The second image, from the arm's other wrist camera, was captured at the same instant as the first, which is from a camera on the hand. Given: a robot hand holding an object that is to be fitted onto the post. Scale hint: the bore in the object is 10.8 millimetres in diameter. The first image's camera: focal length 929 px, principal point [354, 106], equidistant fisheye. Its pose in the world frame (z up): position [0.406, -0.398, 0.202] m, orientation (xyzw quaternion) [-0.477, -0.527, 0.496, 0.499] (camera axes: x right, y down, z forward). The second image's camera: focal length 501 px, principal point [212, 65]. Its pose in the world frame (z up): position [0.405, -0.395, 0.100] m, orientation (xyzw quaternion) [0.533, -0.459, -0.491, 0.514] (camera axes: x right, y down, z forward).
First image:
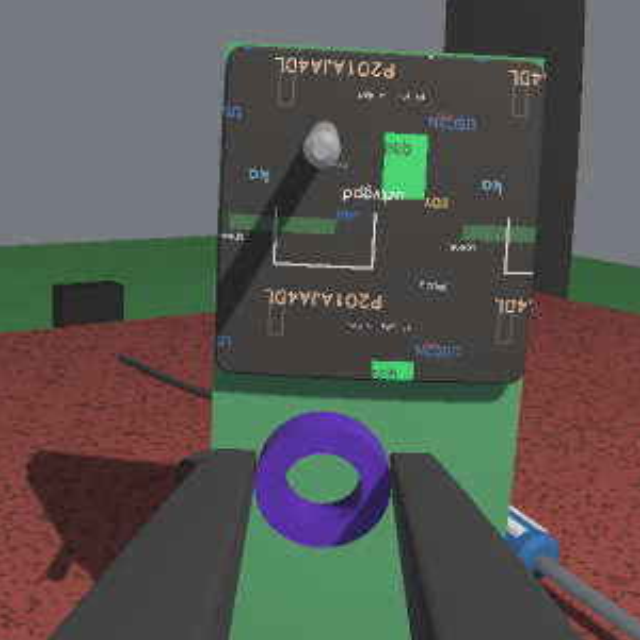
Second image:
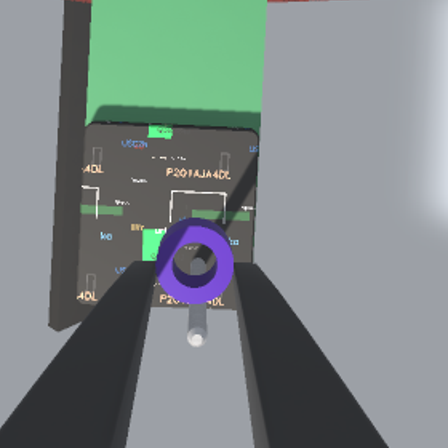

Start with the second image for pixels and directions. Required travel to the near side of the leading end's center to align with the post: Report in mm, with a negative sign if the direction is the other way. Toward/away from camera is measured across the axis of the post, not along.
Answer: -43.9
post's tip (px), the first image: [321, 149]
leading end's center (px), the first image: [322, 470]
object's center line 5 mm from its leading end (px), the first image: [322, 483]
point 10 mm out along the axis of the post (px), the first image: [321, 152]
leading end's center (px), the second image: [195, 253]
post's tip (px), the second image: [197, 339]
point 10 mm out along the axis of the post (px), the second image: [197, 357]
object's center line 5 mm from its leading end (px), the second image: [194, 262]
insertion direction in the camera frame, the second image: [-0.02, -0.01, 1.00]
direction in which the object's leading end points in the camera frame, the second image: [-0.02, -0.01, 1.00]
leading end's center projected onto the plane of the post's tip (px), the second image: [196, 207]
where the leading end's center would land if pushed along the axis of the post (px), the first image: [324, 386]
